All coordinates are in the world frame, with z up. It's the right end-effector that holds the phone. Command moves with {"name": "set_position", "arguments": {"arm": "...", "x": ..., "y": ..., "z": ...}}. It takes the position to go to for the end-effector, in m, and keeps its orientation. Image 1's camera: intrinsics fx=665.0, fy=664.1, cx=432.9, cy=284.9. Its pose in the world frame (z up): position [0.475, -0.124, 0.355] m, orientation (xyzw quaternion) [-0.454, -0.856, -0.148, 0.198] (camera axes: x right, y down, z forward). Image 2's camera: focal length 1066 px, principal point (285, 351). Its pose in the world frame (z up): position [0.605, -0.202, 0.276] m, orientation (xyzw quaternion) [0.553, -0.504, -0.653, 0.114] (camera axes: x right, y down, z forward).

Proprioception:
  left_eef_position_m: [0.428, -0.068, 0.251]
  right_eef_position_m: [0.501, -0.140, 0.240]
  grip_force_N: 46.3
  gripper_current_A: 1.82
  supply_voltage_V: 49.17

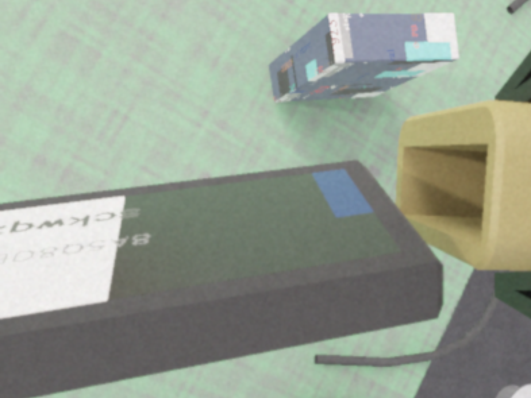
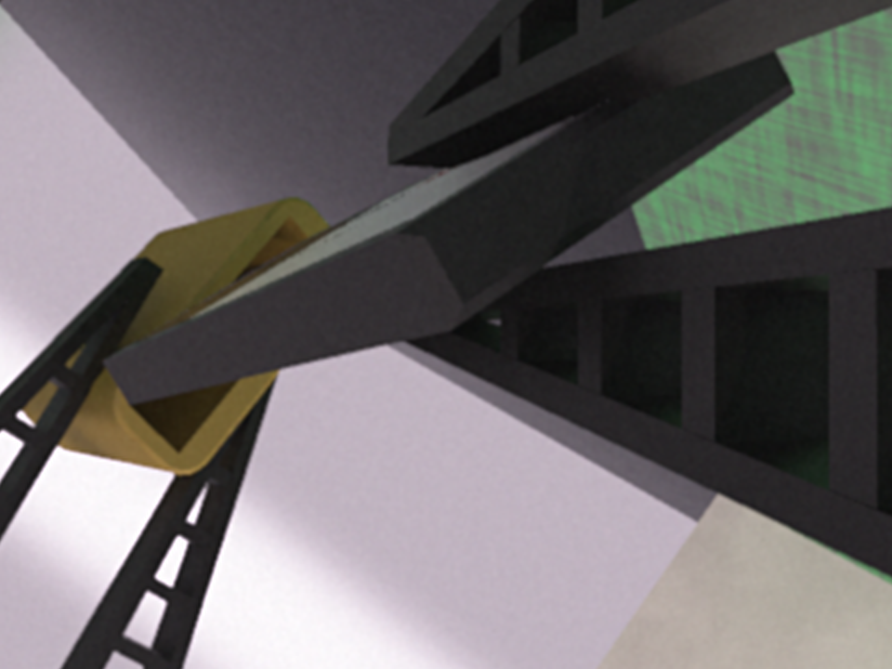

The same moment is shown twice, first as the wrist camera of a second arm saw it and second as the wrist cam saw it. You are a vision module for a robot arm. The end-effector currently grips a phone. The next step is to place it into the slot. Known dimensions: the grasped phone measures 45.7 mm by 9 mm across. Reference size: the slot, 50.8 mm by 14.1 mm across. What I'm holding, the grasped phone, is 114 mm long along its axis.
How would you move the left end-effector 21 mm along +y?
{"name": "set_position", "arguments": {"arm": "left", "x": 0.428, "y": -0.047, "z": 0.251}}
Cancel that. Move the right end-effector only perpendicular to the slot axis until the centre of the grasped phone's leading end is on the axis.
{"name": "set_position", "arguments": {"arm": "right", "x": 0.495, "y": -0.143, "z": 0.237}}
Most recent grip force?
46.3 N
